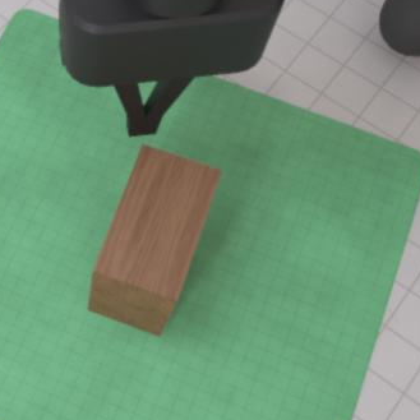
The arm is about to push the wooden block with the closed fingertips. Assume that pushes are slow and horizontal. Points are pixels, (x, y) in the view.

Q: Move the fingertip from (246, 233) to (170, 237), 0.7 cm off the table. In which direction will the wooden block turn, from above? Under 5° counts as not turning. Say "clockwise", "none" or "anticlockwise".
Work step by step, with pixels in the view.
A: In the view, it goes mostly left.
The center of mass is at (151, 243). Projected to the push's height, it's at (146, 260).
The push's line passes above the center of mass.
Pushing left, above the center of mass, turns it counterclockwise.
Answer: anticlockwise
